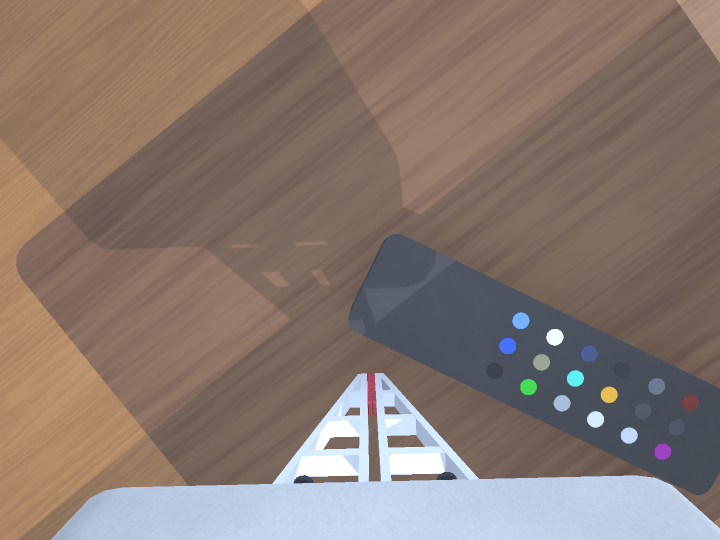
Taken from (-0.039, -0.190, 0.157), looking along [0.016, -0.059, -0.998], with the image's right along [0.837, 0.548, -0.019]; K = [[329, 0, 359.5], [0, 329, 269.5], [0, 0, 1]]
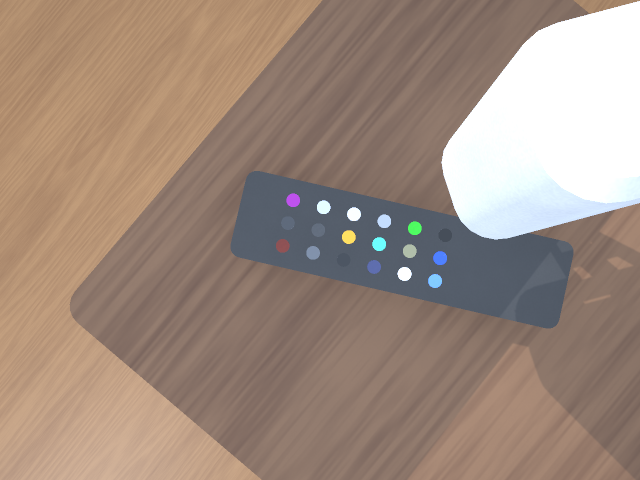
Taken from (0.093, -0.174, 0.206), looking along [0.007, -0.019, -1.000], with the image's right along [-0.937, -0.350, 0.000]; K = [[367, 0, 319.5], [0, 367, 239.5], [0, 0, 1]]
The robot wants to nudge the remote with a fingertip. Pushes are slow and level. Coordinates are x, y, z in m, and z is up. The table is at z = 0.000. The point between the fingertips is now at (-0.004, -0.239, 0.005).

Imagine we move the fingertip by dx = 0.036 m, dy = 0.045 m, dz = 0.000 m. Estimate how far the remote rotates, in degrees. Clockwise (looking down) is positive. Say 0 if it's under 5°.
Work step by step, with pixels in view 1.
The push goes from (371, 379) to (489, 341).
In view 1, it goes mostly right.
The center of mass is at (538, 359). Projected to the push's height, it's at (534, 356).
The push's line passes above the center of mass.
Pushing right, above the center of mass, turns it clockwise.
Answer: 15
